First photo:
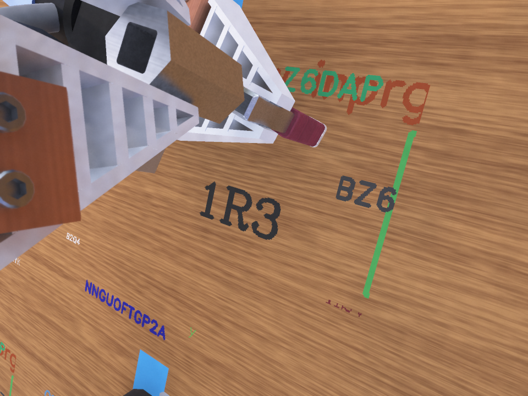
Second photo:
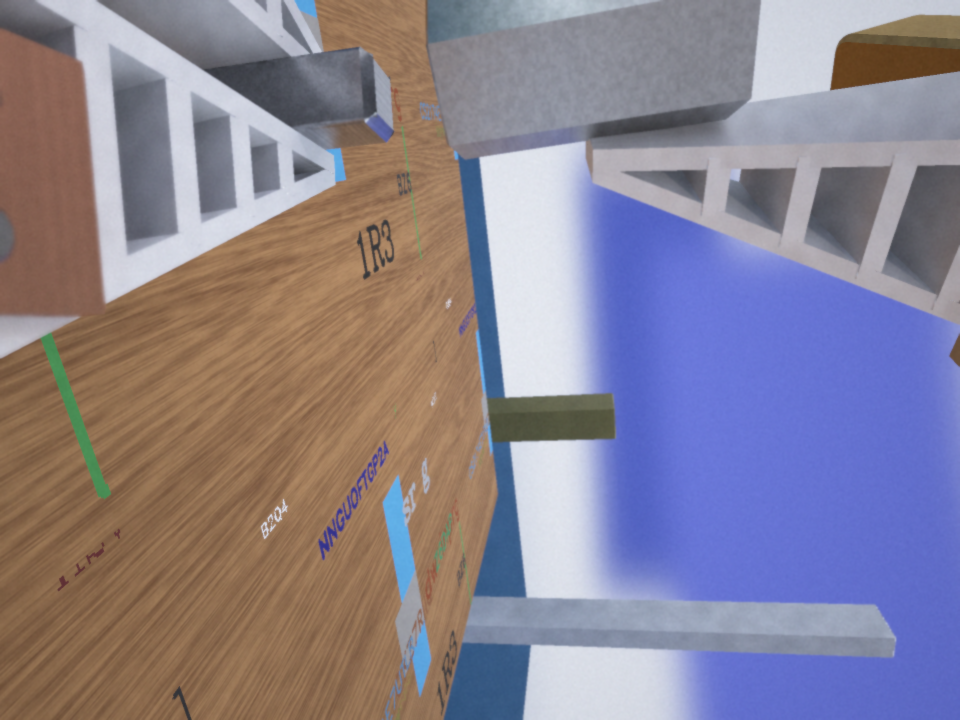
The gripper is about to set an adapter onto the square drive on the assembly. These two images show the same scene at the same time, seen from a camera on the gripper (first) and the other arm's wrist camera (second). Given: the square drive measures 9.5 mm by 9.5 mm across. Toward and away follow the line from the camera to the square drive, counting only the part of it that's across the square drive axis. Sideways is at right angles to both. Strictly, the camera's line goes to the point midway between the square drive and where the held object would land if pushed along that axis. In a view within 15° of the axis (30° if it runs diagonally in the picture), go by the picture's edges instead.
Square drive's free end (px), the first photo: [240, 101]
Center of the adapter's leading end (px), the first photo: [217, 90]
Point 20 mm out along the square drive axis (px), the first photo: [205, 86]
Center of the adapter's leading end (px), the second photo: [445, 73]
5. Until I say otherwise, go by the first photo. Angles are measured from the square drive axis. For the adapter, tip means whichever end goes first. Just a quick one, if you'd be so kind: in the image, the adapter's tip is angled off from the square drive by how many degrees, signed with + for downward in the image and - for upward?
+2°
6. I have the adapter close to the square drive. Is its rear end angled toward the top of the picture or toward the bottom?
Top
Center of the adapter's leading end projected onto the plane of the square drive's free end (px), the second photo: [374, 83]
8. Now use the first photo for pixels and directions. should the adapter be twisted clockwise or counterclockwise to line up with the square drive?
clockwise
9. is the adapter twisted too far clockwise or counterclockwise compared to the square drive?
counterclockwise
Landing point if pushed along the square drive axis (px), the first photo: [232, 96]
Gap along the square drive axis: 9.3 mm
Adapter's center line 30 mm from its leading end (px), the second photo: [697, 29]
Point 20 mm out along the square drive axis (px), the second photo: [534, 76]
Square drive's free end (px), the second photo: [383, 95]
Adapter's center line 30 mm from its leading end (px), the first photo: [148, 54]
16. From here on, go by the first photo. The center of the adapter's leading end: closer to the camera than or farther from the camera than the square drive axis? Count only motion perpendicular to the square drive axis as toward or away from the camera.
Farther
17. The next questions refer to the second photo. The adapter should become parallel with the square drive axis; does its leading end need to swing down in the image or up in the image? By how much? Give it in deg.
Up, 2°
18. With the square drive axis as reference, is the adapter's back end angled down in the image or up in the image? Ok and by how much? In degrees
Up, 2°
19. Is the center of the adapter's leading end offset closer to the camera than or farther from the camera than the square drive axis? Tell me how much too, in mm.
Closer, 3.5 mm
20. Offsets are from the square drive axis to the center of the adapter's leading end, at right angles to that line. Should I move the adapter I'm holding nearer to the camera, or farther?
I should move it farther.
